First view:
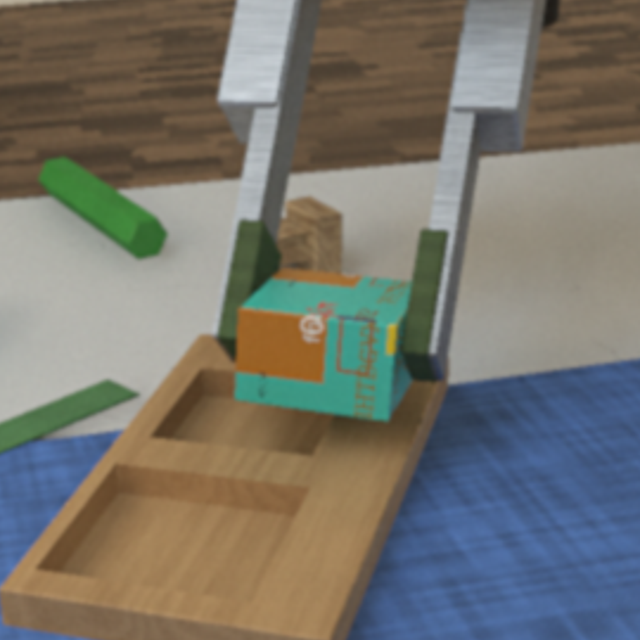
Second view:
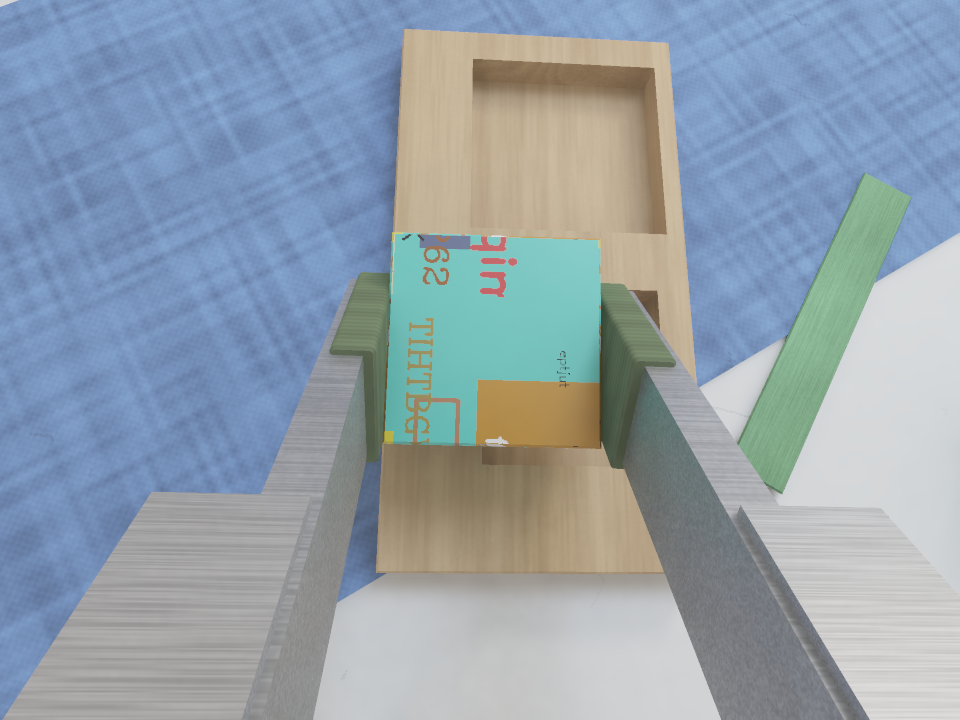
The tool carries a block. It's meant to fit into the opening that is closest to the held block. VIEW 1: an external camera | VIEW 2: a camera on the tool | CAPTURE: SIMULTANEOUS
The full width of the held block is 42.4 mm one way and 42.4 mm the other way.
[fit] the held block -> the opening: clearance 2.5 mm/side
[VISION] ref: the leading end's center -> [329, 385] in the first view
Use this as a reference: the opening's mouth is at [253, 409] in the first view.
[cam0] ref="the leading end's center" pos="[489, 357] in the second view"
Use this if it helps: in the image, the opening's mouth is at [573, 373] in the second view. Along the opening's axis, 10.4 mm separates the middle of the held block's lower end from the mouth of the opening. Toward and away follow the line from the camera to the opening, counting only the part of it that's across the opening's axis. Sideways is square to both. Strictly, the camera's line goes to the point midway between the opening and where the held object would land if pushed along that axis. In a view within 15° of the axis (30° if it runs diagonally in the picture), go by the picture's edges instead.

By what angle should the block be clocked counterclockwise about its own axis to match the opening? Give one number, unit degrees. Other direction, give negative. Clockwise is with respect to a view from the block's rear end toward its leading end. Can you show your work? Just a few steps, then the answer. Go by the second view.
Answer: Across its leading end, its midline runs from [403, 355] to [574, 360]
Matched to the opening, that would run from [403, 356] to [574, 359]
So it's rolled about 1° clockwise
=> +1

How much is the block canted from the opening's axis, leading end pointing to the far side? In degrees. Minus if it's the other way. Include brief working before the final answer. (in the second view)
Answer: Leading end at [489, 357]
20 mm back along its center line: [493, 343]
If it were straight, that would be at [496, 333]
The difference has a component of 9.9 px to the near side
At about 4.61 px/mm, that's 9.9 / 4.61 = 2.1 mm
Its rear end leans asin(2.1 / 20) = 6° that way, so its leading end points to the far side
=> +6
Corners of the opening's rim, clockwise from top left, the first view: [201, 367], [351, 382], [312, 456], [149, 437]
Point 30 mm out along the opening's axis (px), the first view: [251, 313]
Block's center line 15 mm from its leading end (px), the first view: [332, 334]
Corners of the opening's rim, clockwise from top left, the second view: [483, 285], [657, 290], [669, 467], [482, 464]
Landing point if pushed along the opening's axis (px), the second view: [486, 367]
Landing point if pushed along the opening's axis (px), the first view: [329, 418]

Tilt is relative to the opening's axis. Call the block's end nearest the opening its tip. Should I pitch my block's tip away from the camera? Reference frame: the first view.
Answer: Yes.

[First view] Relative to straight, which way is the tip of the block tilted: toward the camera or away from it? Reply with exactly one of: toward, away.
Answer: toward
